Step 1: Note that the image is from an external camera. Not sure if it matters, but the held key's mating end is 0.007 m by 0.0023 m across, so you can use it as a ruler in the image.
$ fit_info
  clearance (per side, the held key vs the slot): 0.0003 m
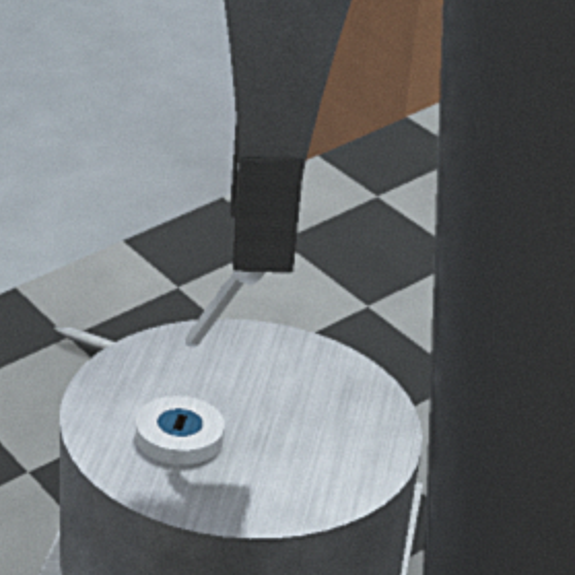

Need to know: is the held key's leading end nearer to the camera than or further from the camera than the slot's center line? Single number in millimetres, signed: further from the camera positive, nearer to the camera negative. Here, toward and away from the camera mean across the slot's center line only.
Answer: 0

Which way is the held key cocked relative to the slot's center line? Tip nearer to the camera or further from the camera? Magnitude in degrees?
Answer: 3° further

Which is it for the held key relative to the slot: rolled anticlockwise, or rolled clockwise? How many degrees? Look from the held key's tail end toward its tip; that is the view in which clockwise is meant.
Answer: Hard to tell from this view: probably between 7° clockwise and 25° anticlockwise. A closer look or another angle would help.

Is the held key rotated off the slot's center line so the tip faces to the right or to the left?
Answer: left

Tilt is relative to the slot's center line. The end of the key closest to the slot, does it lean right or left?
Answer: It leans left.
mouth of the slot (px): (180, 422)
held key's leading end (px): (188, 343)
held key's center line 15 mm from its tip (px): (217, 305)
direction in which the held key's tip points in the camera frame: [-0.43, 0.69, 0.59]
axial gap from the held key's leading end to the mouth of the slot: 27 mm
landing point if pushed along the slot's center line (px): (184, 423)
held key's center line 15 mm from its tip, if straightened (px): (191, 297)
